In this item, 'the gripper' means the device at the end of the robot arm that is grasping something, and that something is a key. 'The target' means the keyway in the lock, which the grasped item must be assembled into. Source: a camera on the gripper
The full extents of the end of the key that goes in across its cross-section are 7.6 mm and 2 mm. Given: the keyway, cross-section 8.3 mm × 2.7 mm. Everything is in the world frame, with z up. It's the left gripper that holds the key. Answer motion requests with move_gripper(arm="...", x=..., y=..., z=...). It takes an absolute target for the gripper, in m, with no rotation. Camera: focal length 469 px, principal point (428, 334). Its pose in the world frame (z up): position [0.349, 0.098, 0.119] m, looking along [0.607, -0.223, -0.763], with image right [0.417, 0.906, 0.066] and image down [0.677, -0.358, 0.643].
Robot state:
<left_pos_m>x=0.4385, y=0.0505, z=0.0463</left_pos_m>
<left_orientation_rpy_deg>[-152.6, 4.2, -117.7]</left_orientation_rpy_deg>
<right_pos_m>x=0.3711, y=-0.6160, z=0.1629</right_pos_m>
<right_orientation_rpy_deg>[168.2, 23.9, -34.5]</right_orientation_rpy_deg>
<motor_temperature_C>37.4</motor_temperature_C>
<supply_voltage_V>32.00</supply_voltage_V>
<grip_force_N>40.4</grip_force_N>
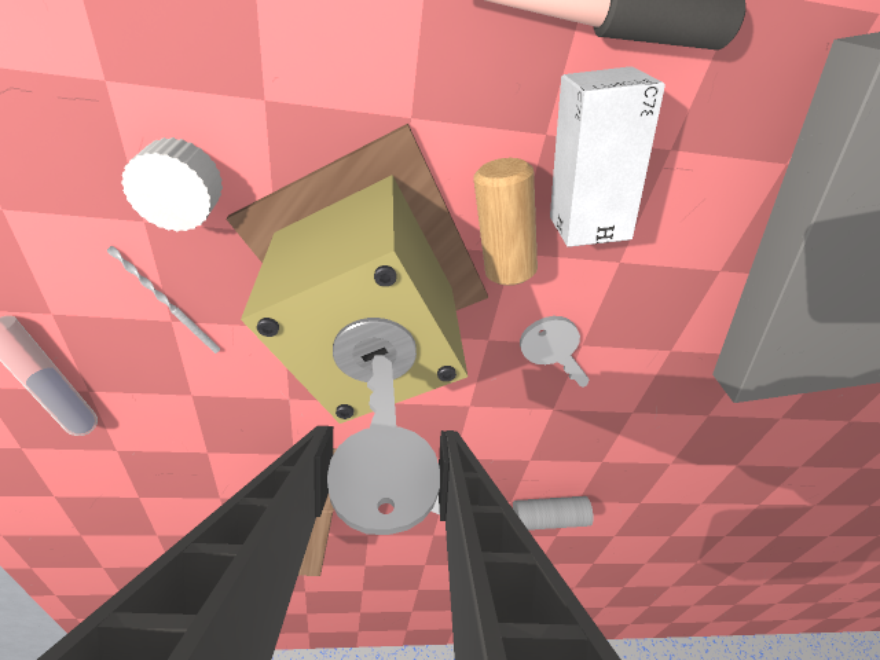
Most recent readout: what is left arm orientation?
[-152.6, 4.2, -117.7]
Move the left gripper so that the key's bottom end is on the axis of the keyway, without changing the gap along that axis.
move_gripper(arm="left", x=0.4383, y=0.0493, z=0.0463)
